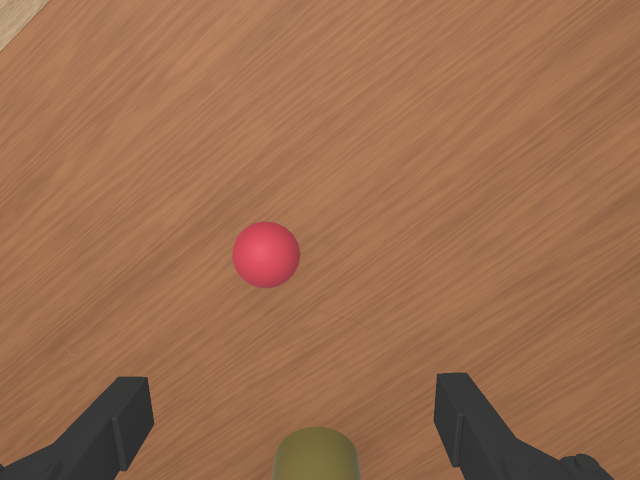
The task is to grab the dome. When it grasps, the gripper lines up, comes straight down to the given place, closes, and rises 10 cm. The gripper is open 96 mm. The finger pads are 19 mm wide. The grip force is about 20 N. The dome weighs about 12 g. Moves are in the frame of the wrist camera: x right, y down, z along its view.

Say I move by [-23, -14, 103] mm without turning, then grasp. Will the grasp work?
No.
